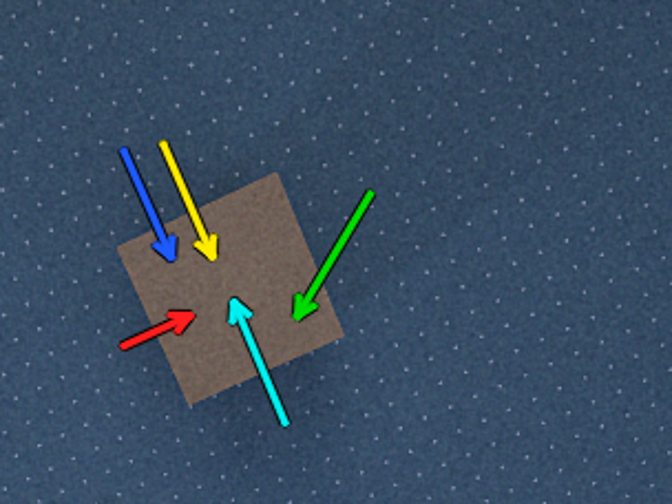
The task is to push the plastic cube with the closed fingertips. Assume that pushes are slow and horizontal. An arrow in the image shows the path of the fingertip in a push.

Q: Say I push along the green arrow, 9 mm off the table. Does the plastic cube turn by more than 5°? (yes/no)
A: yes
